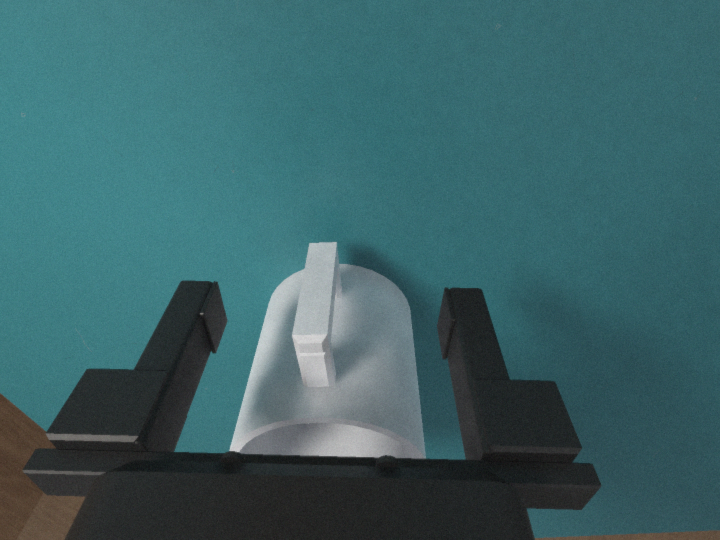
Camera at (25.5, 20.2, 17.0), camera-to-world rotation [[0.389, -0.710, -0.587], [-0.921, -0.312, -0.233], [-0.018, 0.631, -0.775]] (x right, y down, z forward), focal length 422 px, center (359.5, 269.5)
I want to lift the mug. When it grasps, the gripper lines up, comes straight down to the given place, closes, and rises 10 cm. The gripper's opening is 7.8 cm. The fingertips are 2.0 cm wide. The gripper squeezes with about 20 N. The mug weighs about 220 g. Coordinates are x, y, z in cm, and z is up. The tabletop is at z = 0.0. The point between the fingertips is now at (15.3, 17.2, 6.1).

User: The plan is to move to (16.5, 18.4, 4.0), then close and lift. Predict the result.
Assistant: The fingers miss it, and close on air.

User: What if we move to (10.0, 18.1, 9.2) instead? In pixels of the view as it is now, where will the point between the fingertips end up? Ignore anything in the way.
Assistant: (254, 451)
